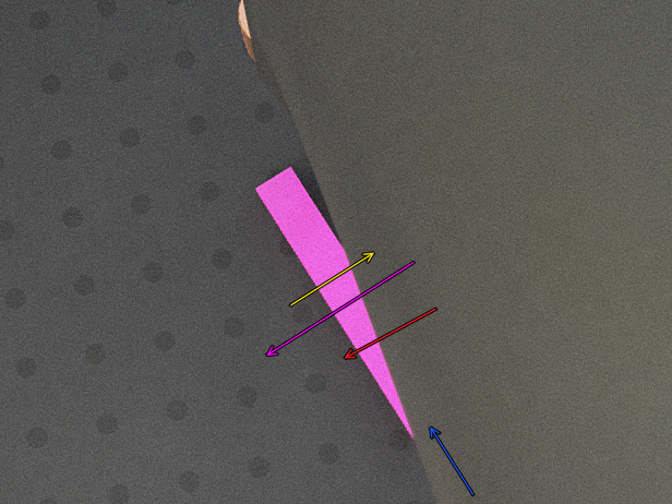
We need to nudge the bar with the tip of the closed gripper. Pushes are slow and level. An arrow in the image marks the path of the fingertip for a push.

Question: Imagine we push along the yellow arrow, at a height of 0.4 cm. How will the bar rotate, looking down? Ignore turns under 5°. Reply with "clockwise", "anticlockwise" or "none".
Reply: clockwise
